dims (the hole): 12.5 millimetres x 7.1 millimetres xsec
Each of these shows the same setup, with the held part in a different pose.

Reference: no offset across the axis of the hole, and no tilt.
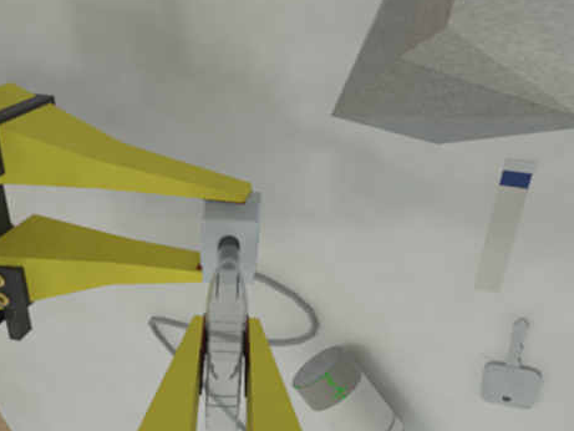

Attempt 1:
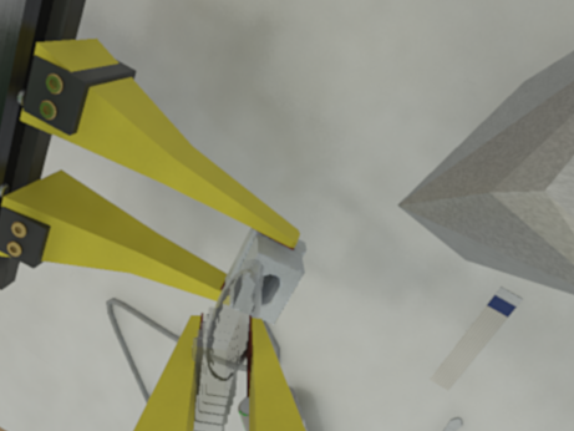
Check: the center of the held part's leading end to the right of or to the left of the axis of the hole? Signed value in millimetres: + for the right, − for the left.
-4.2
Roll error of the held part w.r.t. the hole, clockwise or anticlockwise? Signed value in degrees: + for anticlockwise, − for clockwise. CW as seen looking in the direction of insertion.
22
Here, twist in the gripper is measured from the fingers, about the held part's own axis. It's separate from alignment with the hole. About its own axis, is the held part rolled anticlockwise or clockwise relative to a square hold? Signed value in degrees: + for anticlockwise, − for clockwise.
0
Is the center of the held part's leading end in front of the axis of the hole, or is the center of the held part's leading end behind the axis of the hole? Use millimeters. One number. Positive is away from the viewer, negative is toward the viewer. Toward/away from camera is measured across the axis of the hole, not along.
-9.2
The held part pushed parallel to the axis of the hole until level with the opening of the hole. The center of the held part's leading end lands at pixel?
[252, 267]

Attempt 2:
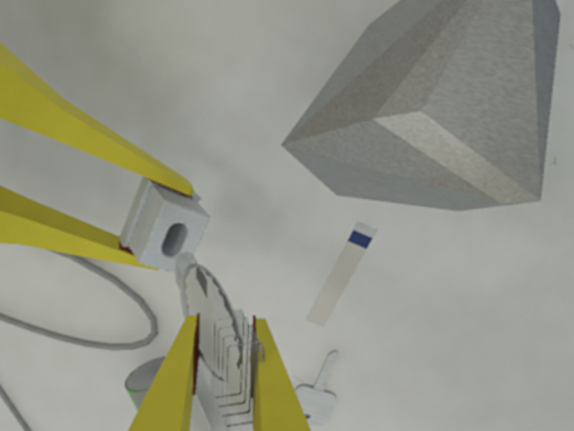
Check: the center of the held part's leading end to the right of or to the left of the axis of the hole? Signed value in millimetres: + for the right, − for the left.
-1.3
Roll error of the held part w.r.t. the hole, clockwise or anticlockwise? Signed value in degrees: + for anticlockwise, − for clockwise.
25
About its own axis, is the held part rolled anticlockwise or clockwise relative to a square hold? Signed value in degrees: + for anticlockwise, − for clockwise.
1
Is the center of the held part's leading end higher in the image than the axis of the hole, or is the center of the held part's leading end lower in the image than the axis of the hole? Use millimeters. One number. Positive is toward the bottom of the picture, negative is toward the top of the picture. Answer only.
3.5
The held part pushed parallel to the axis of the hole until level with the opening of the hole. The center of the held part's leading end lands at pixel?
[172, 250]

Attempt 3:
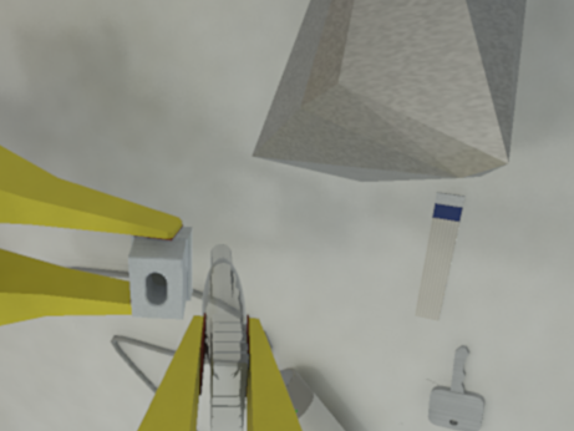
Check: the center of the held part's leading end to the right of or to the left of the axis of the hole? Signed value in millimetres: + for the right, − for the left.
19.1
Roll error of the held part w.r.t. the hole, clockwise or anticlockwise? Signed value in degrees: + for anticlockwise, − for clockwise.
0
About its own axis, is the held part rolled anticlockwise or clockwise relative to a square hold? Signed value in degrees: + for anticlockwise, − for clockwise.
0
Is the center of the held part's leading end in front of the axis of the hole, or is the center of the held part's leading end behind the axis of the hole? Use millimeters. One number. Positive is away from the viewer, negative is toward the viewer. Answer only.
-14.8
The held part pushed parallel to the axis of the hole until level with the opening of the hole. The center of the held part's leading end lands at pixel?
[220, 260]

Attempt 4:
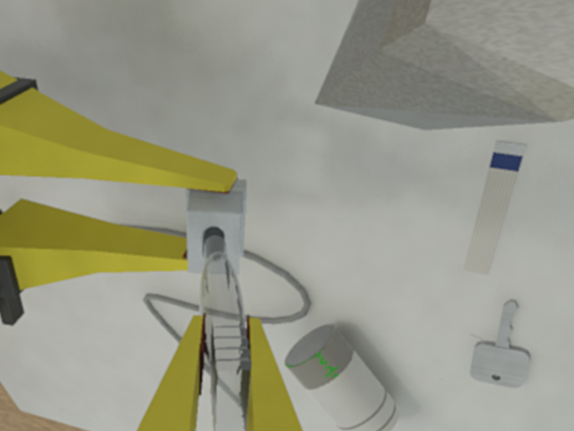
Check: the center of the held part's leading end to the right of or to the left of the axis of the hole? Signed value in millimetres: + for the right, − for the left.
0.5
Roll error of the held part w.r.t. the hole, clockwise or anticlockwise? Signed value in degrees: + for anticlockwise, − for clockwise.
-1
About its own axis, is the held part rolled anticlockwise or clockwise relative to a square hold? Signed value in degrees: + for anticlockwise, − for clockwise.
0
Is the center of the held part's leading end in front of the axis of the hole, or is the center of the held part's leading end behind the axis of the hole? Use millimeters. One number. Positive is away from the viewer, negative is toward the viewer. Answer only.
-1.5
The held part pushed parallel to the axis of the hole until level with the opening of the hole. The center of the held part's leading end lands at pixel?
[215, 240]

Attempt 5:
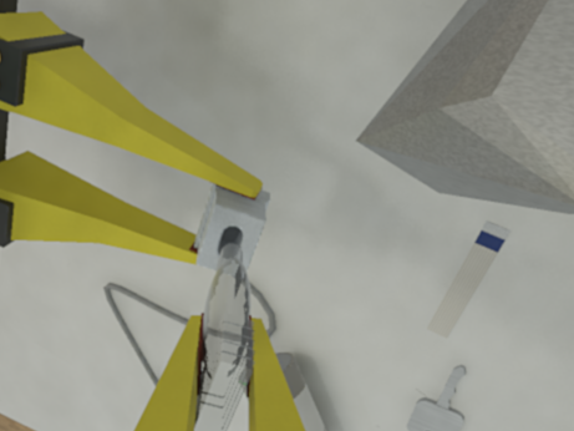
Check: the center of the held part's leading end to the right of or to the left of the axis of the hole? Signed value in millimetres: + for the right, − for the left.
0.0
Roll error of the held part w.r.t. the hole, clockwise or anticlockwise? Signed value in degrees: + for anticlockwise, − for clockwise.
0
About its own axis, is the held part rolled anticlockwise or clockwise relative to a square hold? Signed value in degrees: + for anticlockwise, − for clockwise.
-15
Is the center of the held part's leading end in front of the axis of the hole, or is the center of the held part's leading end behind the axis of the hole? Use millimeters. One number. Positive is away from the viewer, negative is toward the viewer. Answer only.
0.0
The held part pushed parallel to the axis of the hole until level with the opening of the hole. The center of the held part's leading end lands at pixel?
[230, 243]
